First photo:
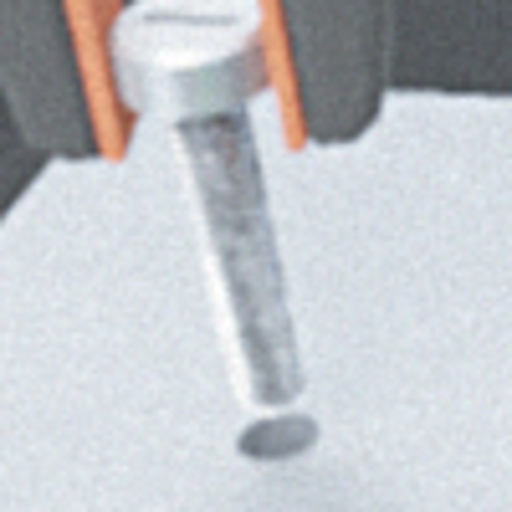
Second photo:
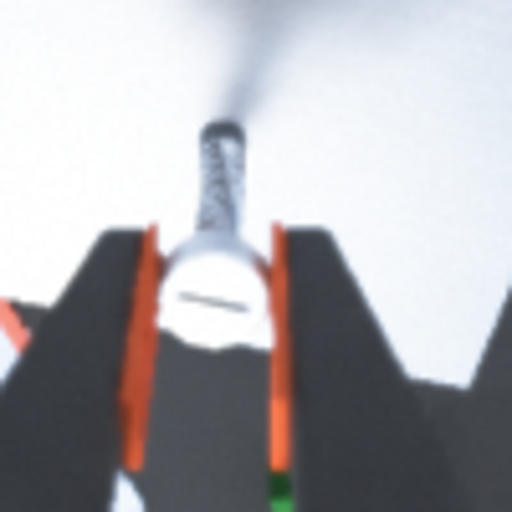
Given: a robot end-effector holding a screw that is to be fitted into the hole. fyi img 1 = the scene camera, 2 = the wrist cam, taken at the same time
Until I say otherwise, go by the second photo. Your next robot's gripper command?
It's lined up and straight, so push it straight in.
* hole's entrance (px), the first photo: (278, 436)
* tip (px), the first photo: (269, 396)
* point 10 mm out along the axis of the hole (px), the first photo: (255, 328)
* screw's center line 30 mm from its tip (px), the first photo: (194, 45)
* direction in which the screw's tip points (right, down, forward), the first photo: [0.05, 0.82, 0.57]
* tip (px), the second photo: (221, 159)
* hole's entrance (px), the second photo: (222, 142)
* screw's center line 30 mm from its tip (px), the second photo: (214, 291)
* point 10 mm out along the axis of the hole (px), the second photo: (219, 180)
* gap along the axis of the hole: 4.0 mm
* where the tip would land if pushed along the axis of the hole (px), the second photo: (222, 144)
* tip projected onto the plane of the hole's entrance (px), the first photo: (278, 438)
